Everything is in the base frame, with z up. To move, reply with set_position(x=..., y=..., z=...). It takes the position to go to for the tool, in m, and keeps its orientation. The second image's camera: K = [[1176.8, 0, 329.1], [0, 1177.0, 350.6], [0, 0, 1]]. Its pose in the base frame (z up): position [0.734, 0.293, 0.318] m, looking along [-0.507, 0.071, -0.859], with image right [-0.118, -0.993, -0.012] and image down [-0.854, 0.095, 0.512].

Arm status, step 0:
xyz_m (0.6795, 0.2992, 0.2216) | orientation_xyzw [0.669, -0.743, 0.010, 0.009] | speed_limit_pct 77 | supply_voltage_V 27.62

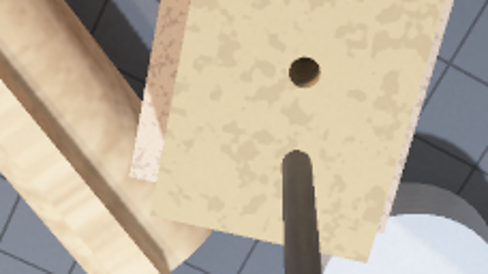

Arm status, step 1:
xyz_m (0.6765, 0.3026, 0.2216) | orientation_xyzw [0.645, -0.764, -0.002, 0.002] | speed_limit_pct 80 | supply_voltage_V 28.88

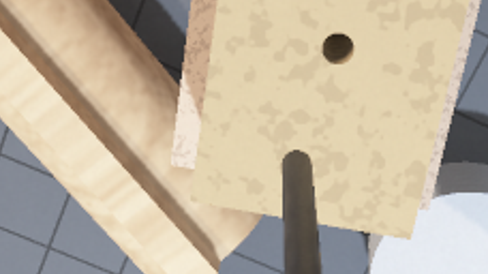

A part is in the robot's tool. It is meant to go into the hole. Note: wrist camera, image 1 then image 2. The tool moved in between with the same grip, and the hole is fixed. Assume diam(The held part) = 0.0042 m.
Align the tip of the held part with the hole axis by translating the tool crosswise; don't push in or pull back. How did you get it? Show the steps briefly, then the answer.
Now at (0.6765, 0.3026, 0.2216)
Move by (0.0076, -0.0065, 0.0000)
x: 0.6765 + 0.0076 = 0.6841
y: 0.3026 - 0.0065 = 0.2961
z: 0.2216 + 0.0000 = 0.2216
Answer: set_position(x=0.6841, y=0.2961, z=0.2216)
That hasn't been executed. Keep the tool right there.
set_position(x=0.6765, y=0.3026, z=0.2216)
